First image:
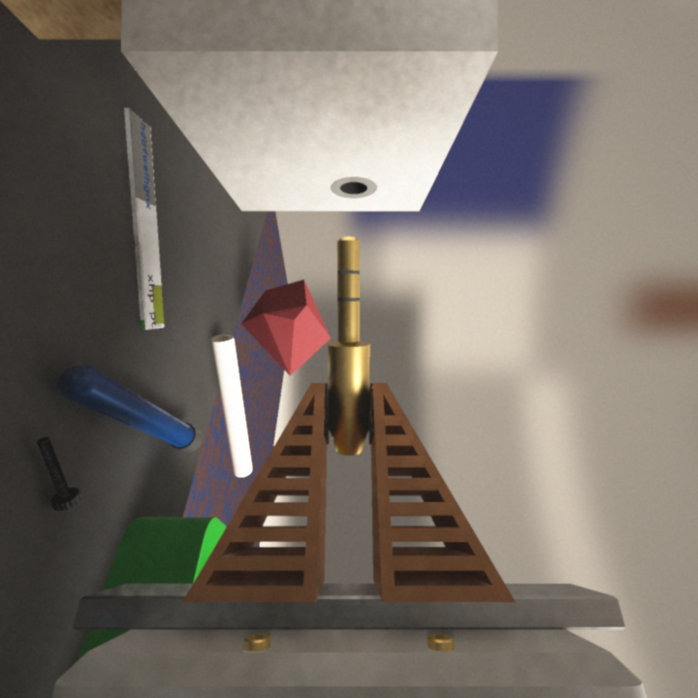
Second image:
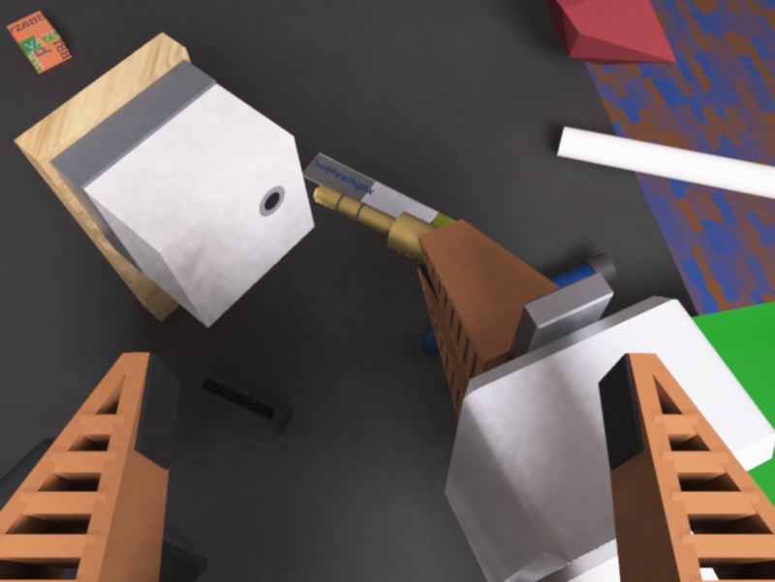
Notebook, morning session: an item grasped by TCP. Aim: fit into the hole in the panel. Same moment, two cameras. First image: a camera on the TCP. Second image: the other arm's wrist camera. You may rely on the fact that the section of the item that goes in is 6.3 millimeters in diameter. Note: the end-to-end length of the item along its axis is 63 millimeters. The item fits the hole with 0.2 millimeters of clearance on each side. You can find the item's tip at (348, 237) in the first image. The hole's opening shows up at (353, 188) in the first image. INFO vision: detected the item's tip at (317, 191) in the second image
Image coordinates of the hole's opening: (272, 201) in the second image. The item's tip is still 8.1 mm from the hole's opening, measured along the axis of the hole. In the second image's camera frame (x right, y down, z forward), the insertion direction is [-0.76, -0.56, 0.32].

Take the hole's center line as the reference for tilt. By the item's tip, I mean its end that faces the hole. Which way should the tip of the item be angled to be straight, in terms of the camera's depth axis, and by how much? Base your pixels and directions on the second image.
Away from the camera, 4°
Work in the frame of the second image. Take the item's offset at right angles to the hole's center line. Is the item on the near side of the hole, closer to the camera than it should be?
No
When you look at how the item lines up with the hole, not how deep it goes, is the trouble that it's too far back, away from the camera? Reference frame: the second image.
Yes
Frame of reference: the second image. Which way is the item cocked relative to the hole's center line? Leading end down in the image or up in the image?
down
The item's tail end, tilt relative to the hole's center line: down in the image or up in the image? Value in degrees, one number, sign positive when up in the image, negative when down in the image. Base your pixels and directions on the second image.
9
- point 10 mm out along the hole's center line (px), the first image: (353, 229)
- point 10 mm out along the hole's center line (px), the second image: (294, 217)
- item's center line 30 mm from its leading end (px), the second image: (397, 229)
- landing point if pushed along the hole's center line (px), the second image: (300, 178)
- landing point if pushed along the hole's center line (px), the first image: (348, 209)
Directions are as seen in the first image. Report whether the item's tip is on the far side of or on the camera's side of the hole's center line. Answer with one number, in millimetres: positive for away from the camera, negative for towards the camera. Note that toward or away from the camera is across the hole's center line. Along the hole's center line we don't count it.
12.8
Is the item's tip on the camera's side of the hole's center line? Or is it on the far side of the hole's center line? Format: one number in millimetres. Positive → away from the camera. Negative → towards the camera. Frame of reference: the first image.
12.8
